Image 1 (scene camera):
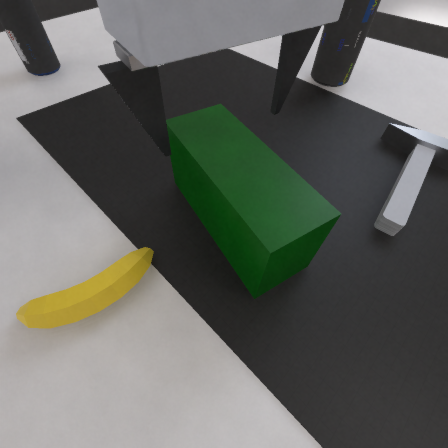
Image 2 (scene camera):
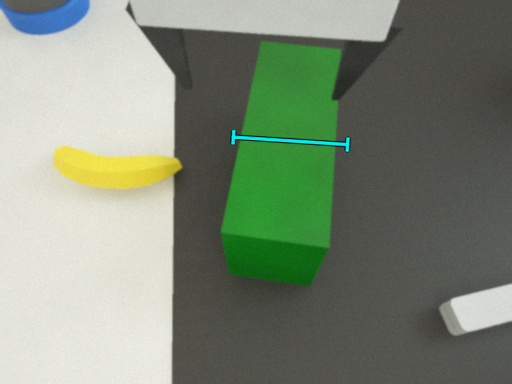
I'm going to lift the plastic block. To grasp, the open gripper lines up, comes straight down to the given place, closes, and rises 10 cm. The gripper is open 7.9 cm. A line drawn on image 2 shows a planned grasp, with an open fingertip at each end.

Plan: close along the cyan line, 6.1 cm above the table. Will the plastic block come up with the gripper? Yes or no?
Yes
